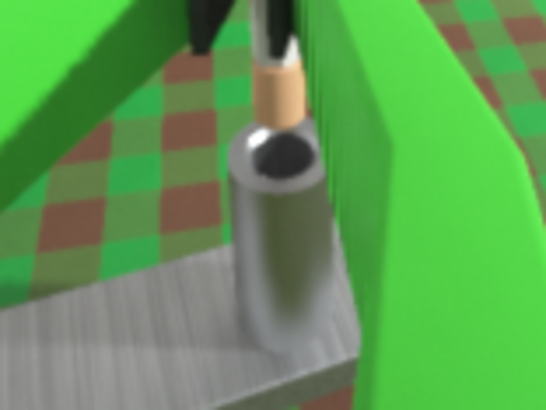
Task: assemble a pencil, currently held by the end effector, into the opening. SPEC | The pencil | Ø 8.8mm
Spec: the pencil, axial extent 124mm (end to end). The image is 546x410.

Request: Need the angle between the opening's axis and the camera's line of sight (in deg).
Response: 46
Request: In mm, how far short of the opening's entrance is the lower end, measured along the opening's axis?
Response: 10.3 mm
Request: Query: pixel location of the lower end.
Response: [279, 118]
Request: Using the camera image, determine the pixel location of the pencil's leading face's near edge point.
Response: [279, 130]
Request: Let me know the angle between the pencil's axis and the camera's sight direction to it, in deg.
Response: 56
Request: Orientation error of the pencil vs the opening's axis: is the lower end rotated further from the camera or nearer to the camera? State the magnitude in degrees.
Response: 9 deg nearer
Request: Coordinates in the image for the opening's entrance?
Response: [282, 151]
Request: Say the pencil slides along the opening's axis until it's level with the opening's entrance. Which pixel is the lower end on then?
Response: [280, 163]
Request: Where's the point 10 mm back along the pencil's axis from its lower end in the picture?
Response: [277, 67]
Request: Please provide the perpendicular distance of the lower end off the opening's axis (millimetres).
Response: 2.8
